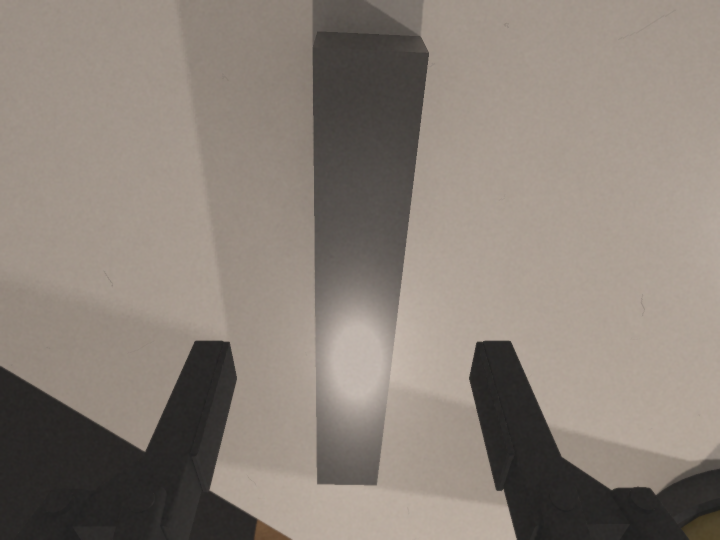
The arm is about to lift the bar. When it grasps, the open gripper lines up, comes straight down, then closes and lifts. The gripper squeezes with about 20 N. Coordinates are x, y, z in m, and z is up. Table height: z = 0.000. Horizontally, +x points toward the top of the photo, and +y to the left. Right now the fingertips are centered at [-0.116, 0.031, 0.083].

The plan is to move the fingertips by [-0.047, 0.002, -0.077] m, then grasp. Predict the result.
It's held firmly, and lifts cleanly.

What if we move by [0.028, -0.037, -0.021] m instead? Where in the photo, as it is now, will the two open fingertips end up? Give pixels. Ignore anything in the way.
[373, 228] and [610, 228]

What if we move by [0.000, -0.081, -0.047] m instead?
[496, 258] and [680, 258]
